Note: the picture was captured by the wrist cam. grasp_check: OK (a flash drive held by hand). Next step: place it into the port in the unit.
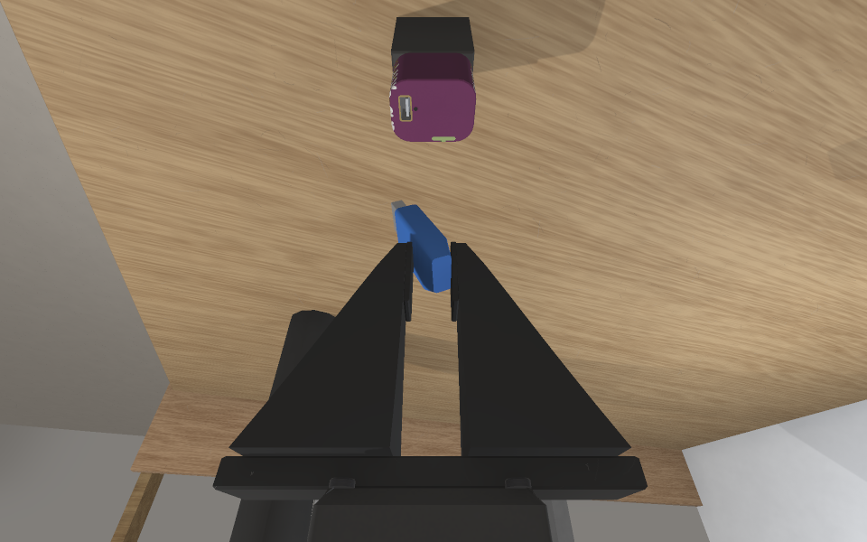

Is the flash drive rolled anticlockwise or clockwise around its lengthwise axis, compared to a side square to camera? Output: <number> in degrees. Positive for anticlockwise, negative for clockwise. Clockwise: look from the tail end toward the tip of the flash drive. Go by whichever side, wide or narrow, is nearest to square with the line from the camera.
-26.5
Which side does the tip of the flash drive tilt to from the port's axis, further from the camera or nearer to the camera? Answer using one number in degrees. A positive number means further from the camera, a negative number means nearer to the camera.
19.6
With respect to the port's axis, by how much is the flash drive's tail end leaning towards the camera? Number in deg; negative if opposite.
19.6
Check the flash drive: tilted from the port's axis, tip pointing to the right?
no
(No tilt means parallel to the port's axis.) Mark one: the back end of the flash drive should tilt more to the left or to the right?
left
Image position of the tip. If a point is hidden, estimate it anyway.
[398, 215]
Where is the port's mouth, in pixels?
[405, 108]
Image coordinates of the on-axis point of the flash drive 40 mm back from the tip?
[438, 268]
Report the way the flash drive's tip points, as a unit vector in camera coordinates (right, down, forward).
[-0.38, -0.53, 0.76]
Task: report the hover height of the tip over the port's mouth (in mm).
81.7 mm
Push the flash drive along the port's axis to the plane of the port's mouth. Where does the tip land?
[407, 108]
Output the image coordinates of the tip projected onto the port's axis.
[395, 215]
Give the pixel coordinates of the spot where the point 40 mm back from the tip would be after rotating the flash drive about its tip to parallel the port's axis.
[390, 300]
